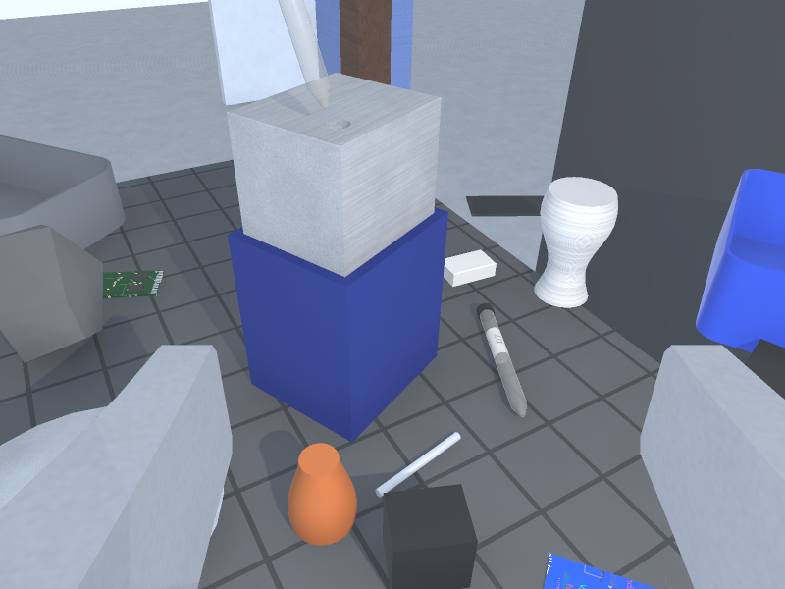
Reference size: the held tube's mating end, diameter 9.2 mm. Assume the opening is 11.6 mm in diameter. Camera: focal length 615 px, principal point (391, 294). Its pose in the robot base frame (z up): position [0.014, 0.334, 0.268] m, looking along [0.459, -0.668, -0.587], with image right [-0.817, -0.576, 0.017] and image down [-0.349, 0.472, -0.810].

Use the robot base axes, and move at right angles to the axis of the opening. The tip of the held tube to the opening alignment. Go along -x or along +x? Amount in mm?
+x, 1 mm
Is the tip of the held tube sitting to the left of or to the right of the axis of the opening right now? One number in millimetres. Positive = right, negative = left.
-4
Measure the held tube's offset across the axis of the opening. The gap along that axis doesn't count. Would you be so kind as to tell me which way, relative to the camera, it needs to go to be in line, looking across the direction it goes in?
Away from the camera
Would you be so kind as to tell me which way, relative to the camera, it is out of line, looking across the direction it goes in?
Toward the camera
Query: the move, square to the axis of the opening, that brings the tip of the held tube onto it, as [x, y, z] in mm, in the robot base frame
[0.5, -7.1, 0.0]
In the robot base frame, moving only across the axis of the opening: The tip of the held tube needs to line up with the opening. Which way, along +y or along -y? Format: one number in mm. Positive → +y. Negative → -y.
-7
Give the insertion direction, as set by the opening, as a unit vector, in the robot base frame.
[0.00, 0.00, -1.00]
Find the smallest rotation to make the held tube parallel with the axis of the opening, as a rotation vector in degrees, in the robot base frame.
[1, -21, 0]
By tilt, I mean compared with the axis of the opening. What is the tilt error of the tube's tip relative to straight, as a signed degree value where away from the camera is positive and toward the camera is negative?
-13°
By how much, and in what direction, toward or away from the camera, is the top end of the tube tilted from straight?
13° away from the camera
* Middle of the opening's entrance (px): (336, 123)
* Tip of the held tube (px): (325, 107)
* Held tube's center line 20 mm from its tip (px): (309, 56)
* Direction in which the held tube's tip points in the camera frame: [0.28, 0.87, 0.40]
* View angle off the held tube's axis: 84°
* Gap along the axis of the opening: 9 mm
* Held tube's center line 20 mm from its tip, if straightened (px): (323, 55)
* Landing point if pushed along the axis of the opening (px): (326, 129)
